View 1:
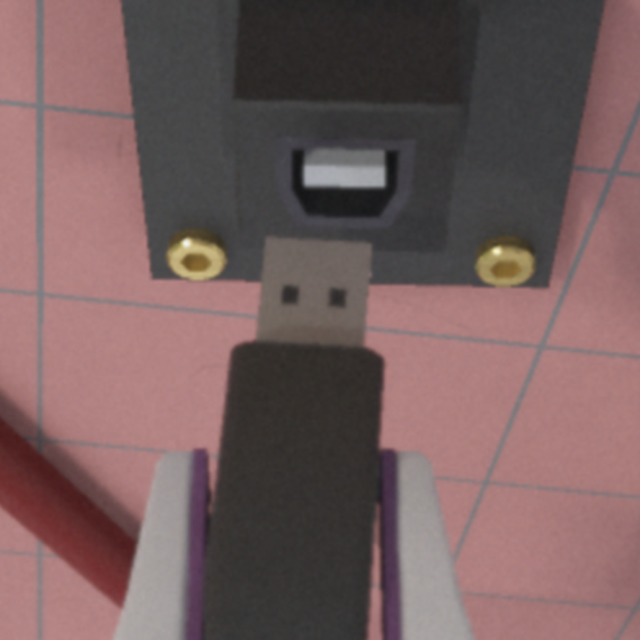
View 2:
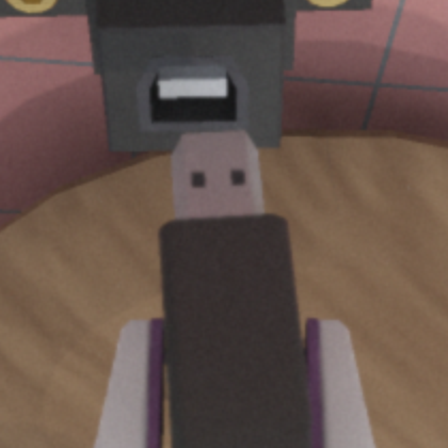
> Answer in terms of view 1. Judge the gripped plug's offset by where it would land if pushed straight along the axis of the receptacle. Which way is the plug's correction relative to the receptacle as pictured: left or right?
Right
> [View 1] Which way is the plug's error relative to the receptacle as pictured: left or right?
Left
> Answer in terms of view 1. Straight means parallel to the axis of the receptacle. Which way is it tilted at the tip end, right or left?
right
